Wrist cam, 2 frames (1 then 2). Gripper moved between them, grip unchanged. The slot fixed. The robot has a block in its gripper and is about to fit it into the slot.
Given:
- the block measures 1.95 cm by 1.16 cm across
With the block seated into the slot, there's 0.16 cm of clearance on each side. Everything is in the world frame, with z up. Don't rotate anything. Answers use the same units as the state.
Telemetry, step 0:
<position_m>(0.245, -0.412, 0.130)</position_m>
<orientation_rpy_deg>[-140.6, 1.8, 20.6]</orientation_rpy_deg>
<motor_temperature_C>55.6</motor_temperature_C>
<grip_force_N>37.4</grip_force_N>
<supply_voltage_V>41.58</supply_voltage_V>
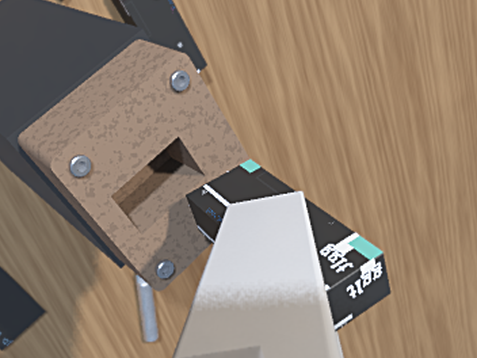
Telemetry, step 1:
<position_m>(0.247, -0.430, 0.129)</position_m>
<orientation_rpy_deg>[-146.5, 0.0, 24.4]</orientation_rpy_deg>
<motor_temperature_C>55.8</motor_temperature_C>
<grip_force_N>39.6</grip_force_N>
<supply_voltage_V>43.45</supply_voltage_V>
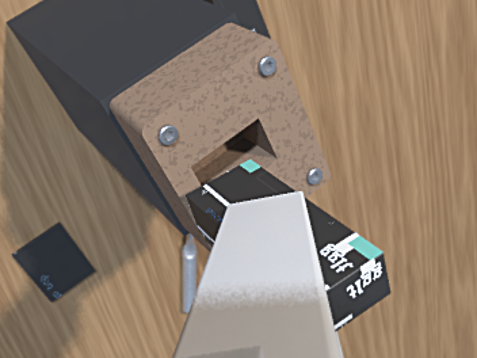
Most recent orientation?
[-146.5, 0.0, 24.4]
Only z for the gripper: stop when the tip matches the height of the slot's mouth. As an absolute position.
(0.247, -0.430, 0.122)
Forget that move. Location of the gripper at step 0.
(0.245, -0.412, 0.130)
